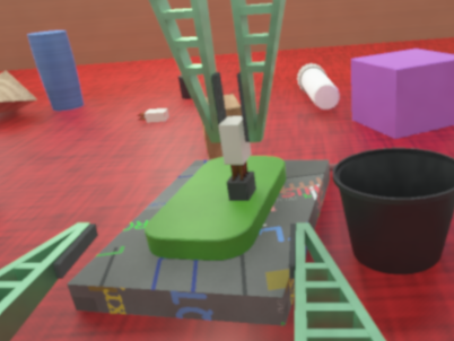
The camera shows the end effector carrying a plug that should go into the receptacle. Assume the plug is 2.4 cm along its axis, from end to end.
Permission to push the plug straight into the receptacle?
Yes. It's lined up and straight, so push it straight in.

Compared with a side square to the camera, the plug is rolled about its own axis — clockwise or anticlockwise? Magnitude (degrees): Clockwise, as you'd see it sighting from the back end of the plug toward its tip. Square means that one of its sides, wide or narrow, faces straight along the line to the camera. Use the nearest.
Unclear from this view: somewhere between 36° clockwise and 8° clockwise. A closer look or another angle would help.

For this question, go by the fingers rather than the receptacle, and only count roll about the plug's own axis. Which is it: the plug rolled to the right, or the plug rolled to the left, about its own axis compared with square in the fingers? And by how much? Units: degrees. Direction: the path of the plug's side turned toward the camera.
Can't tell exactly from this view: probably between 16° left and 12° right. A closer look or another angle would help.
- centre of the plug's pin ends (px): (240, 176)
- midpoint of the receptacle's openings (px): (240, 176)
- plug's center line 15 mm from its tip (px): (235, 142)
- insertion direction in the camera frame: [0.07, 0.90, 0.43]
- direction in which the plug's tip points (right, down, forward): [0.07, 0.90, 0.43]

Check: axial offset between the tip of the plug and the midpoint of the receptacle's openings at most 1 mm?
yes
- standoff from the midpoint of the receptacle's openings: 0 mm
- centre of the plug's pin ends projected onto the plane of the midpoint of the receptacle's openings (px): (240, 176)
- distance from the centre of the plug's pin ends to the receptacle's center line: 0 mm
